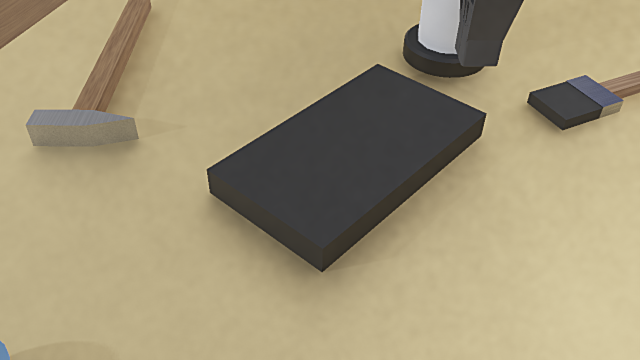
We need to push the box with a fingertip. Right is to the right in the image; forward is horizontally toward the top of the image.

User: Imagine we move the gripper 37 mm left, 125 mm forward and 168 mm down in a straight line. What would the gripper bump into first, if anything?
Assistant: The box
